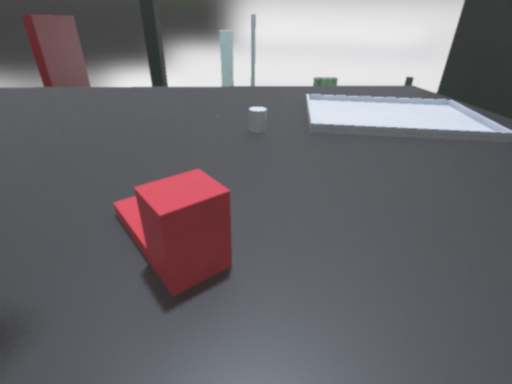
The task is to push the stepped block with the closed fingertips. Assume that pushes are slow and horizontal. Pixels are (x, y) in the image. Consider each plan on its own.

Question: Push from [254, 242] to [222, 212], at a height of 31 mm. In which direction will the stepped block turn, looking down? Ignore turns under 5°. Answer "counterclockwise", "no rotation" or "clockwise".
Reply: counterclockwise

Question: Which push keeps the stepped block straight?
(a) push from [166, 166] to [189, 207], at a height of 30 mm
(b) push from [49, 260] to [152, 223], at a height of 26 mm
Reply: (b)

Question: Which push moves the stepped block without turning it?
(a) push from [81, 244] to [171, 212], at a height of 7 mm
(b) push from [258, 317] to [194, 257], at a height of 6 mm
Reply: (b)
